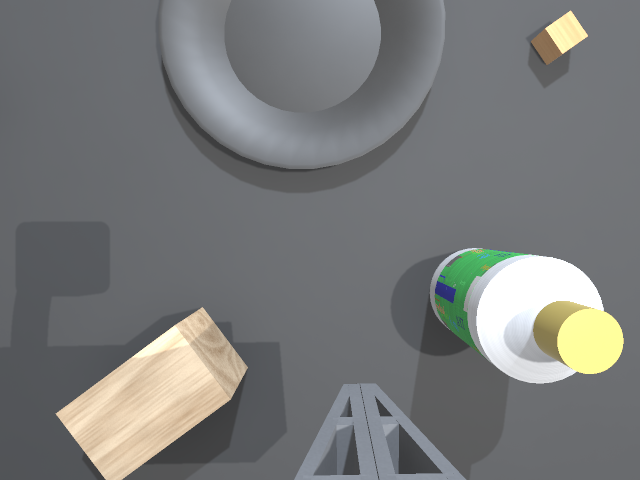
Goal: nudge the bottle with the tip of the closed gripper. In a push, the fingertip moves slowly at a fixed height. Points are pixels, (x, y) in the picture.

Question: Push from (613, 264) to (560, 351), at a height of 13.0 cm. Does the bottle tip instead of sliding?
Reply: Yes
